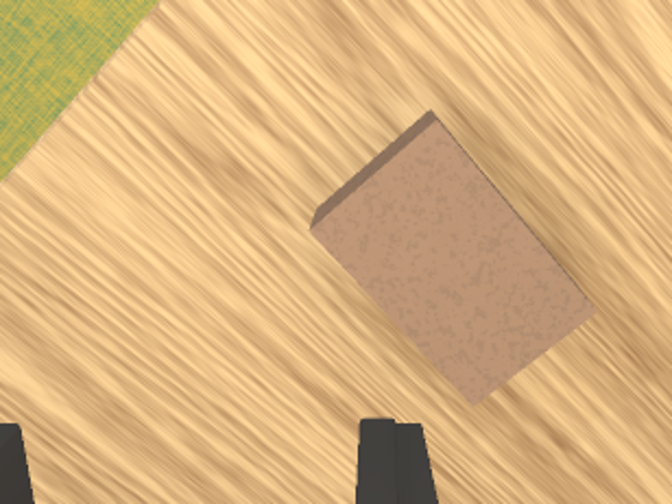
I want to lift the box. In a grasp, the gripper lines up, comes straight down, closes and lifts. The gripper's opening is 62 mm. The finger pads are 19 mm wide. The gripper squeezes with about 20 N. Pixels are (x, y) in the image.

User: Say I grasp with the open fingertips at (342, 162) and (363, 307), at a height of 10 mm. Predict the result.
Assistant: It slips out as the fingers close.
